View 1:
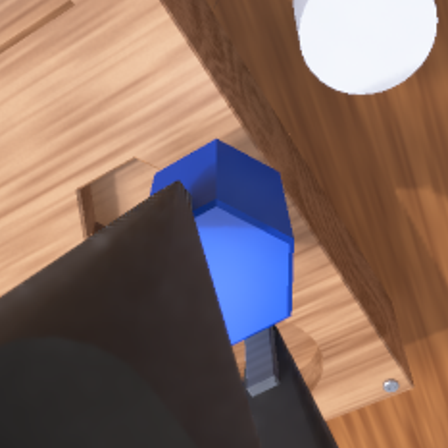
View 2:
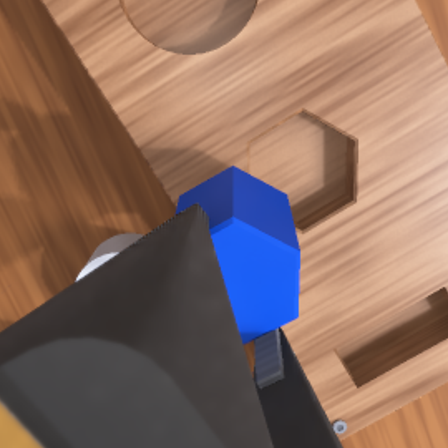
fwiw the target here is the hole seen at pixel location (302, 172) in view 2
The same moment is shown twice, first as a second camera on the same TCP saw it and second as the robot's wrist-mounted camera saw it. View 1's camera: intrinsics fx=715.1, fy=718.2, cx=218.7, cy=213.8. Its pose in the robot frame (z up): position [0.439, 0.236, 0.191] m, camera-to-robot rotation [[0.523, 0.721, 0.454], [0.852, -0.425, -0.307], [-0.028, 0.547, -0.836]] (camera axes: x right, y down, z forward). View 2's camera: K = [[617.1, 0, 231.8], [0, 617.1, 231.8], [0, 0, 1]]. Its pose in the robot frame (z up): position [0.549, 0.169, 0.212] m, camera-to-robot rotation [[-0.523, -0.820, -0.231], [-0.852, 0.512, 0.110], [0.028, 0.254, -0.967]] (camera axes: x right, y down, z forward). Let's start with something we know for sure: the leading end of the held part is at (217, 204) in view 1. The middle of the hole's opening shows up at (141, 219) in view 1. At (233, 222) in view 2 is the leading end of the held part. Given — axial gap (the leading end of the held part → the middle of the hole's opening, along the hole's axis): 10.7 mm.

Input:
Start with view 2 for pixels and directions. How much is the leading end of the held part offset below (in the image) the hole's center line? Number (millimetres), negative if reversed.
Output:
12

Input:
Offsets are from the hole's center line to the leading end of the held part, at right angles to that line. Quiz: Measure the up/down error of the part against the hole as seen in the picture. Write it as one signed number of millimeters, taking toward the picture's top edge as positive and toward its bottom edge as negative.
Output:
-12 mm

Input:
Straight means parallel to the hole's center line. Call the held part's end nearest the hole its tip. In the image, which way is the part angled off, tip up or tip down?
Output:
Tip up

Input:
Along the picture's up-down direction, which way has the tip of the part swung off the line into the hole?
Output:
Upward
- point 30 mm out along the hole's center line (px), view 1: (125, 295)
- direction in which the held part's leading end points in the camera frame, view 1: [0.00, -0.41, 0.91]
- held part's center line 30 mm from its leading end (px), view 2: (233, 274)
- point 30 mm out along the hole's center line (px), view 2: (320, 193)
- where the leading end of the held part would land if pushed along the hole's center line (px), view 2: (232, 213)
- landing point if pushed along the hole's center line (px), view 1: (218, 180)

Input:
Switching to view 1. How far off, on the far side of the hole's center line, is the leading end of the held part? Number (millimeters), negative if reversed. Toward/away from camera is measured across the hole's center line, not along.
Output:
-14

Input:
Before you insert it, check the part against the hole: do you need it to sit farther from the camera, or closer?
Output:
Farther

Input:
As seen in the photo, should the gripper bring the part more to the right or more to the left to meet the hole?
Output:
It should bring it more to the left.

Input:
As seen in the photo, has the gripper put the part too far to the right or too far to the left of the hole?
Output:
It has put it too far to the right.

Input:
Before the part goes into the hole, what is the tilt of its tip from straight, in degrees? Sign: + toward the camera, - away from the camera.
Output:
-9°

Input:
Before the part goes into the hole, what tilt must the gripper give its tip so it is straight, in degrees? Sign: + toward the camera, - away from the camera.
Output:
+9°
